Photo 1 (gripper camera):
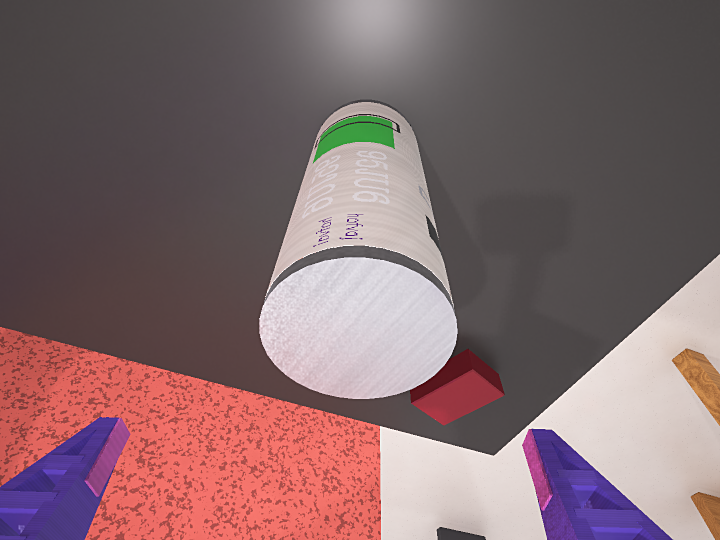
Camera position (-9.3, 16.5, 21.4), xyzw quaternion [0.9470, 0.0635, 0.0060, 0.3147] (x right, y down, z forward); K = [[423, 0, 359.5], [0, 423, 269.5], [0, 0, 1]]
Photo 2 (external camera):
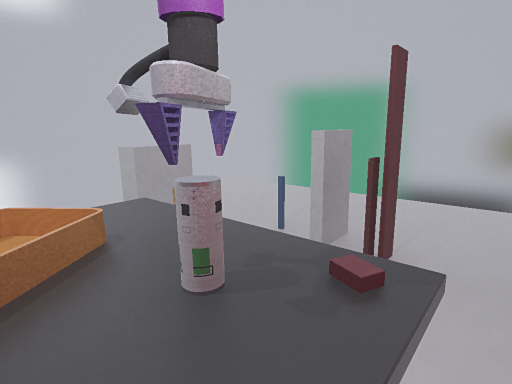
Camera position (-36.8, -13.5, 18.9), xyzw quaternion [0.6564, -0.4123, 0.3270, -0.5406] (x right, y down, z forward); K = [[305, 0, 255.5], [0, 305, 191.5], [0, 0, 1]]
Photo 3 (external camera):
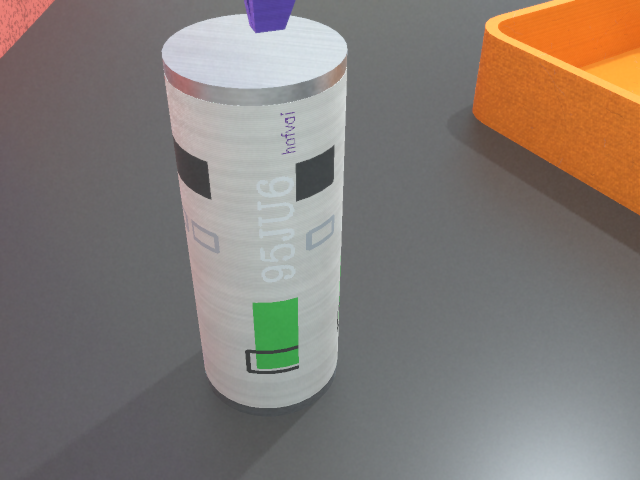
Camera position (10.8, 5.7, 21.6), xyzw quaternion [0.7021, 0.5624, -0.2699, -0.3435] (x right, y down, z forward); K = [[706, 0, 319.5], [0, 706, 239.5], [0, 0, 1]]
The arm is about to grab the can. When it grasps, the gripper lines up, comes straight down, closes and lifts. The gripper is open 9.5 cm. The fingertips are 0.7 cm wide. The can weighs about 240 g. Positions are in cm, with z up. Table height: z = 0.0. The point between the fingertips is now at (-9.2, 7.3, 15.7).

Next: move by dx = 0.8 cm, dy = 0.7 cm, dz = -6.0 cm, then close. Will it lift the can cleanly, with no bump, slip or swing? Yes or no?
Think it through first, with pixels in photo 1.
Open fingertips: (226, 260) and (504, 265)
Their height above the table: 9.7 cm
Way in: clear.
The fingers overlap it by 3.7 cm from their tips.
Width at the pads: 5.2 cm
Once gripped, the pads press on it head-on.
Weight: about 240 g
Center of mass: (363, 215), 0.2 cm horizontally from the middle of where it's gripped
The pads can hold that.
Answer: Yes

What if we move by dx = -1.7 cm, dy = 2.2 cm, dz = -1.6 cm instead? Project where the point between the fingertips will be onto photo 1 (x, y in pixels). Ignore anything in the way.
(263, 309)

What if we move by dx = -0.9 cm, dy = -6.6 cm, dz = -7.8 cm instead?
(311, 360)

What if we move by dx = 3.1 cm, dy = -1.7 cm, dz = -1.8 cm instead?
(426, 419)

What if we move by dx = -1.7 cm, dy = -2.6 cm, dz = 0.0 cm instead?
(253, 480)

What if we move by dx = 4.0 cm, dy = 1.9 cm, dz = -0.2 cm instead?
(511, 390)

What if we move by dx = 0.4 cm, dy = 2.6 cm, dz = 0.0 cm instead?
(351, 361)

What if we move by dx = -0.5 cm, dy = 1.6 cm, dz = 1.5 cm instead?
(294, 451)
